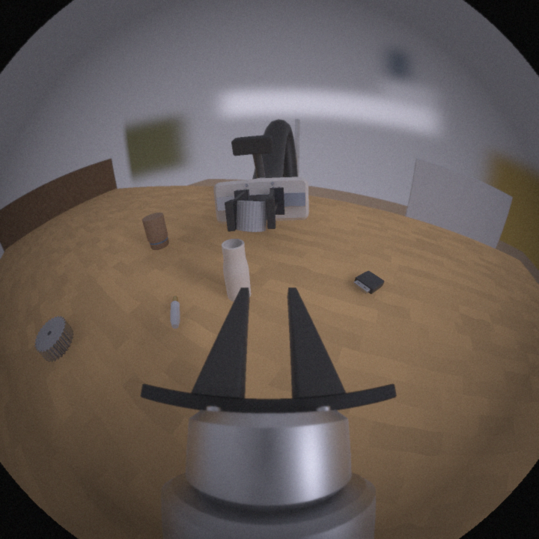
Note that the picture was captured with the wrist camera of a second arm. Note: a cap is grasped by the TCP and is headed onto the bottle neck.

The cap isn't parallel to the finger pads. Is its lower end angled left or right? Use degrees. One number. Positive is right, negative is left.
-7.0
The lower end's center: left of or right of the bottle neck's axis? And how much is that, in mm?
right, 16.4 mm
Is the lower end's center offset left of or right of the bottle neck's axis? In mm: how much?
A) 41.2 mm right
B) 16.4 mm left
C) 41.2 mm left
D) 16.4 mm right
D
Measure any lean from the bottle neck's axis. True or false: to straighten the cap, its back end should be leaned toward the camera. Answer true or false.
true
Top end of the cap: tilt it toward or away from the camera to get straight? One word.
toward
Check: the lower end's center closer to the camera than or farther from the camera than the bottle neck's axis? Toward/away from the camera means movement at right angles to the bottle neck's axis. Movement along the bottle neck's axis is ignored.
farther
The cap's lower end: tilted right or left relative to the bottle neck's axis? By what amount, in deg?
left, 7.1 deg
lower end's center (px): (250, 229)
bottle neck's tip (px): (232, 243)
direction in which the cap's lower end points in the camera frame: [-0.07, 0.94, 0.32]
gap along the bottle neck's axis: 9.4 mm
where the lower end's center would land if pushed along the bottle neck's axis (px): (251, 239)
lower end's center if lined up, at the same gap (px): (231, 233)
